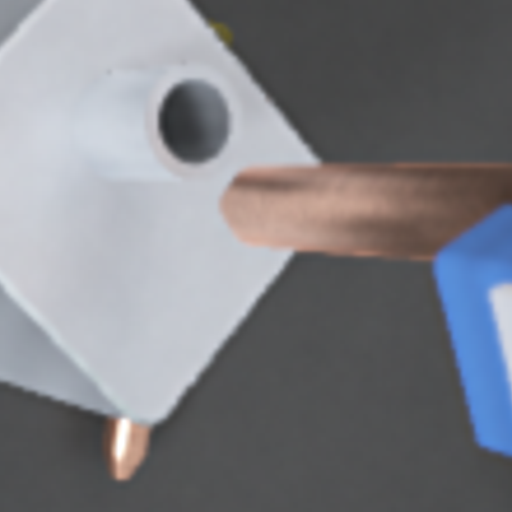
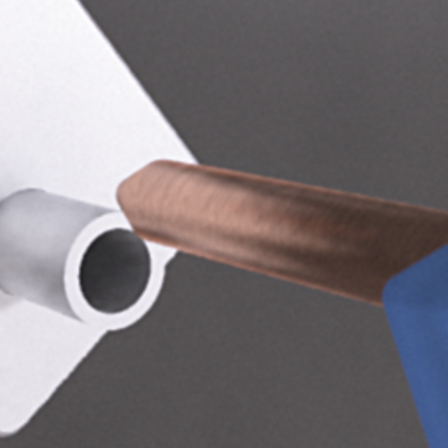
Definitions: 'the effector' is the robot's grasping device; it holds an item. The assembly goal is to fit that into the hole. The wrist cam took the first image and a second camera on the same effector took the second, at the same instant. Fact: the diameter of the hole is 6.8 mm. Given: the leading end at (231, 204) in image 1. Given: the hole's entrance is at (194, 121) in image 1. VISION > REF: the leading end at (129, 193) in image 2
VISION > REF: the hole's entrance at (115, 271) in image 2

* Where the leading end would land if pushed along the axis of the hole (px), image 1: (211, 203)
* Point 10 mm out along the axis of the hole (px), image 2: (201, 299)
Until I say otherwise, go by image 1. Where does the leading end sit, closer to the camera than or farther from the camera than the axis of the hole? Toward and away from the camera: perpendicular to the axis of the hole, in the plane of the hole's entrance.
Farther
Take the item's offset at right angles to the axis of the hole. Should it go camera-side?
Yes.
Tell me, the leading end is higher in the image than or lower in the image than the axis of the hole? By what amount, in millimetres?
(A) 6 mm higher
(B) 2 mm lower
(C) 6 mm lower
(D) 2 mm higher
C
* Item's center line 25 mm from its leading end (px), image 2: (397, 255)
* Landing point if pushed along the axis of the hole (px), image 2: (105, 187)
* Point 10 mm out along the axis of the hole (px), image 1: (268, 117)
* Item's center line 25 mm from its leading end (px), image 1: (449, 213)
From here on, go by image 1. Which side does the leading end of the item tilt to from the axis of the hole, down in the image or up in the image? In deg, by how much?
0 degrees
